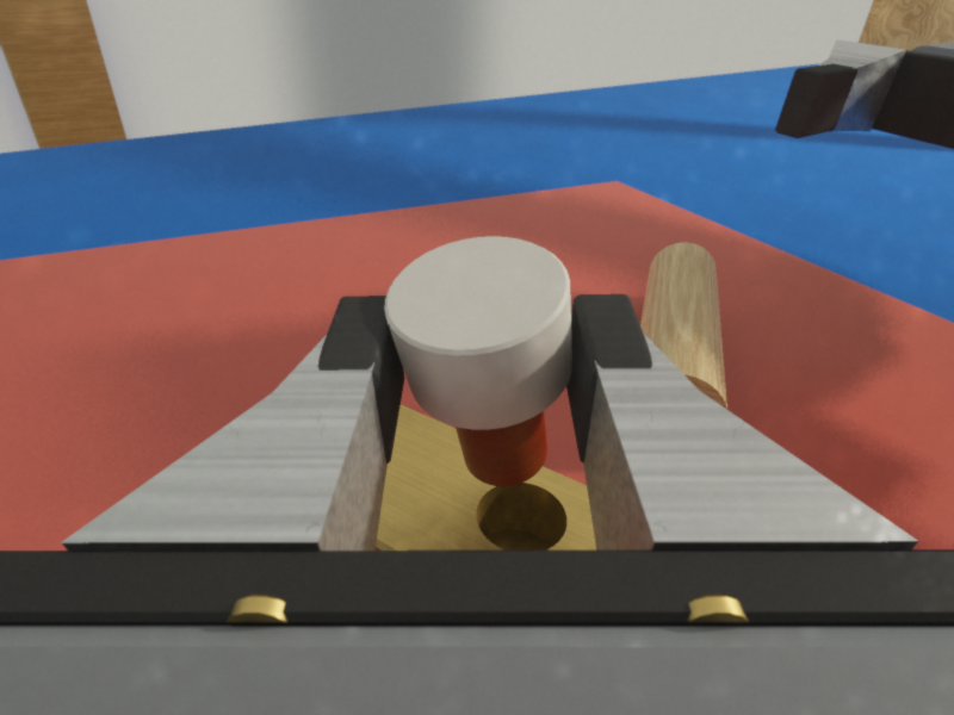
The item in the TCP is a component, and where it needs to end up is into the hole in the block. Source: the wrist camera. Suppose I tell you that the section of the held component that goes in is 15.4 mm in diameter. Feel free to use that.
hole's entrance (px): (521,515)
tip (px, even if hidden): (505,453)
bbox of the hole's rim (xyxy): [476, 482, 567, 553]
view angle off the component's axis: 36 degrees
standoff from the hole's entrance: 9.4 mm
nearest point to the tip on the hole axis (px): (525,479)
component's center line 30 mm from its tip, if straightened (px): (518,311)
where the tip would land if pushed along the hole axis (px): (502,489)
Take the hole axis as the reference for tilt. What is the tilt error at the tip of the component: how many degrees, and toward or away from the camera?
12° away from the camera
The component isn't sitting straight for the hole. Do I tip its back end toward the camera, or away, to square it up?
Away
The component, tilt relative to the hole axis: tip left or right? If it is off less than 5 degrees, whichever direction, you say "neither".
right
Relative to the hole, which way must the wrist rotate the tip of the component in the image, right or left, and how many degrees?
Left, 9 degrees
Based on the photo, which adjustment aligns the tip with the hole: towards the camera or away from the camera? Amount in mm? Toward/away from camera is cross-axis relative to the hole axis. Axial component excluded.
towards, 5.8 mm
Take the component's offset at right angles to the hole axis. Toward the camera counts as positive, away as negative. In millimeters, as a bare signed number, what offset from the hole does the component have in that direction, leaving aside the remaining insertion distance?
-5.8
